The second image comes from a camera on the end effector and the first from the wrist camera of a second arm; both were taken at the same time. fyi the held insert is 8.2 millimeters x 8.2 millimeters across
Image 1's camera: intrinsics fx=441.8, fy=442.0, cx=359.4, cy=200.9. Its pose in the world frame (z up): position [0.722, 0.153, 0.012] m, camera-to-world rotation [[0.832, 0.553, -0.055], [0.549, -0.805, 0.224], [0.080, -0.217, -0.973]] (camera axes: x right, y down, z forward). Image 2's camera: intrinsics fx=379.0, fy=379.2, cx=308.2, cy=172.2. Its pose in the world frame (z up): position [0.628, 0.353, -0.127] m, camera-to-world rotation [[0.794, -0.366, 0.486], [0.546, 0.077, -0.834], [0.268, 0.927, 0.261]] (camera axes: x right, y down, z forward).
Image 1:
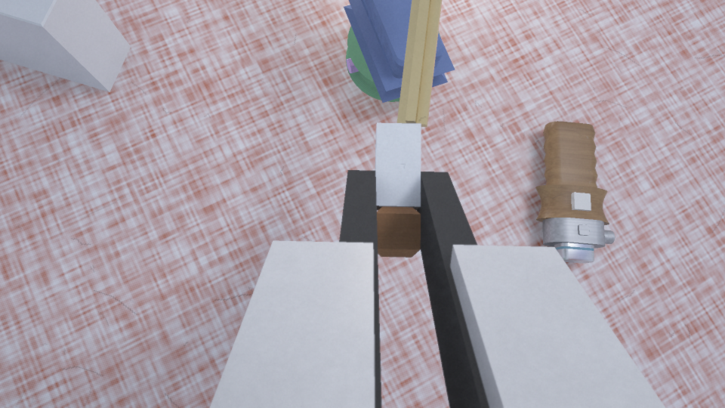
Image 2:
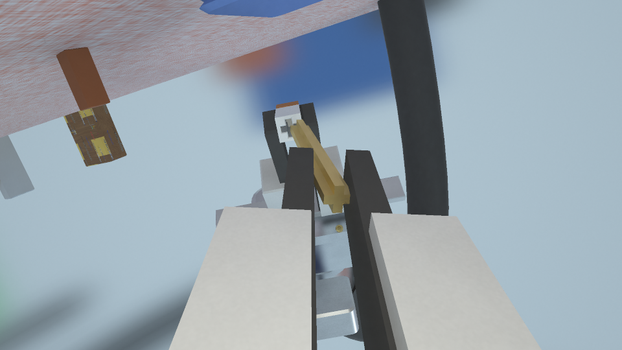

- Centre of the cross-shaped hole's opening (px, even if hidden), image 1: (397, 129)
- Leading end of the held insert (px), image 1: (412, 125)
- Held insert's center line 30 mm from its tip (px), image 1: (424, 21)
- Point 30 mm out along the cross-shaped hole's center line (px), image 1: (398, 28)
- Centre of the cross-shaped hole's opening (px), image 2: (290, 128)
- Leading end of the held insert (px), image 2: (299, 128)
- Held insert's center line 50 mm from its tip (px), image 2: (321, 167)
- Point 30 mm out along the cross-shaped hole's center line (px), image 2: (290, 146)
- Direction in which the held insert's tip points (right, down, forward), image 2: [-0.17, -0.37, 0.91]
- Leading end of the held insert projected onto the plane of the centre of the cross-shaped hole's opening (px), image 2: (299, 127)
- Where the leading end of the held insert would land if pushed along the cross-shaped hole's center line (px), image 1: (412, 129)
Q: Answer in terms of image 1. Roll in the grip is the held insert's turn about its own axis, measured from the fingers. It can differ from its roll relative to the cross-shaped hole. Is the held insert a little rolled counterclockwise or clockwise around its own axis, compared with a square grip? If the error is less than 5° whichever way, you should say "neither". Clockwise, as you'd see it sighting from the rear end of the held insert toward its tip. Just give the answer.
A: neither
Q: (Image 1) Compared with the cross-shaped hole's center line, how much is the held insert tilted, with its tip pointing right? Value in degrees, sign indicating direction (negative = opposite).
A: -6.2
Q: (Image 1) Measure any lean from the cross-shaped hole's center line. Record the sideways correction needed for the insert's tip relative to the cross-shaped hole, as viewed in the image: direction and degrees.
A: Right, 6.2°
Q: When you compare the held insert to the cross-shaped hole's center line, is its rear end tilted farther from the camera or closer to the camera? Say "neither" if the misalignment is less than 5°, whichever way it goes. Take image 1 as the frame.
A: neither
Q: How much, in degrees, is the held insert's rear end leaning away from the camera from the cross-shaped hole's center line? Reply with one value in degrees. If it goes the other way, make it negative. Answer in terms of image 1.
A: -2.3
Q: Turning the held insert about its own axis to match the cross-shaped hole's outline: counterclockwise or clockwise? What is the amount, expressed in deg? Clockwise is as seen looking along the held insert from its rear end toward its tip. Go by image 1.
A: Counterclockwise, 12.9°
